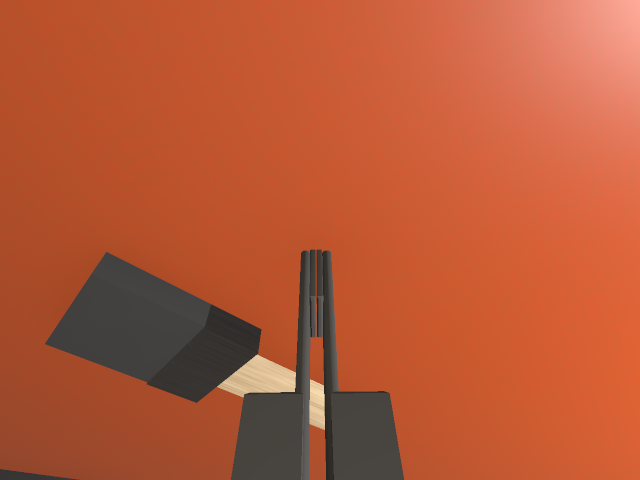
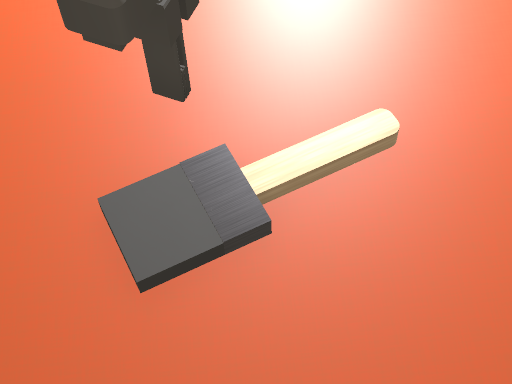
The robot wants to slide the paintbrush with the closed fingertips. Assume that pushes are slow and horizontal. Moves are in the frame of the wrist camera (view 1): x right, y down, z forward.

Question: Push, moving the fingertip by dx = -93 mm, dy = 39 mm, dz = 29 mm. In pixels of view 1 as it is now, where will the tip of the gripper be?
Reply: (108, 352)

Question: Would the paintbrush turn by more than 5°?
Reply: Yes.
